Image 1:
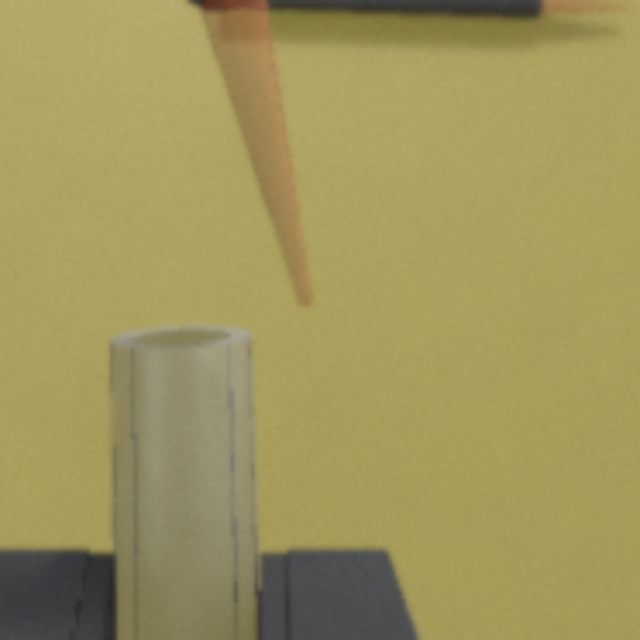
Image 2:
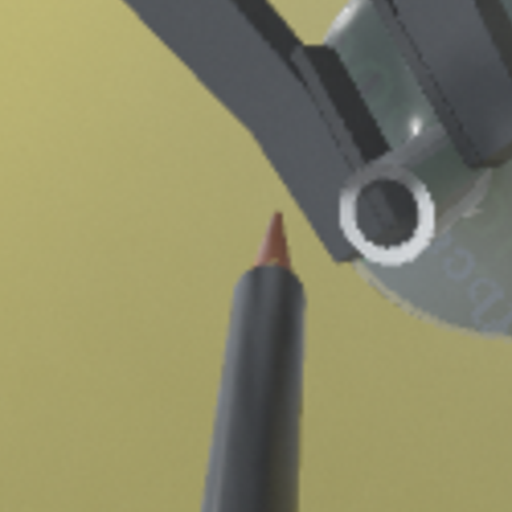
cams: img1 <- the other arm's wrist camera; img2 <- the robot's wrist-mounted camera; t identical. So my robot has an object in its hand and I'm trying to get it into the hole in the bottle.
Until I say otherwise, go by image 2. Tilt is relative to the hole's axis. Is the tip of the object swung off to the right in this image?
No.
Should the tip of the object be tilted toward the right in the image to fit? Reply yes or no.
yes
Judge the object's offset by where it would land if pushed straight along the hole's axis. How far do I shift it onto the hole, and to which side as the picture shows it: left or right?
12.0 mm to the right
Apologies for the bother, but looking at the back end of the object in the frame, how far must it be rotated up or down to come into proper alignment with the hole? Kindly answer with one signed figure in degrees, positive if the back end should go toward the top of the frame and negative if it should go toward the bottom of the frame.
+5°
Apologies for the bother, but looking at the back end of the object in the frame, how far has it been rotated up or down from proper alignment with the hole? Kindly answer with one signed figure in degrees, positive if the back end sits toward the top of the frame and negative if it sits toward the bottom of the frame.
-5°
